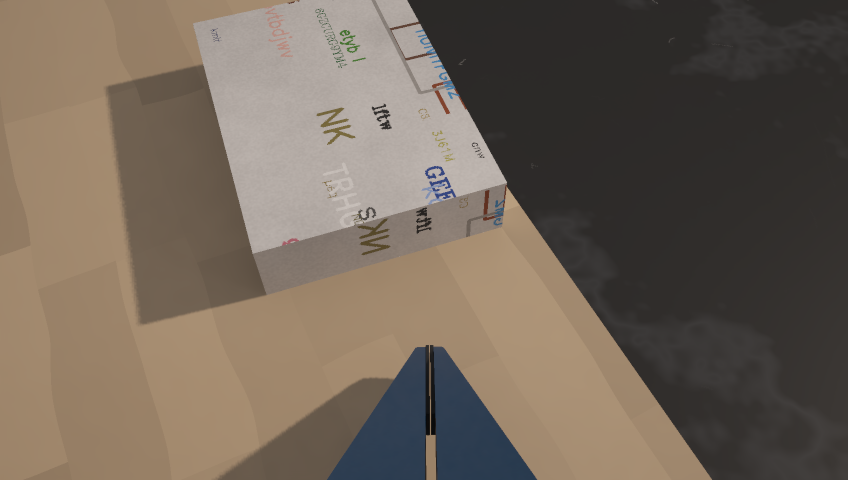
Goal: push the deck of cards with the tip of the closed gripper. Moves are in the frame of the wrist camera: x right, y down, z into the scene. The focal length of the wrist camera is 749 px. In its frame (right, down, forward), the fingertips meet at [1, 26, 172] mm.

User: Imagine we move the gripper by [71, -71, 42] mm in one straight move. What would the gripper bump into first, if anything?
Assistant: Nothing

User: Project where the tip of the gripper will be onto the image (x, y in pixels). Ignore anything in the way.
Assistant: [676, 82]
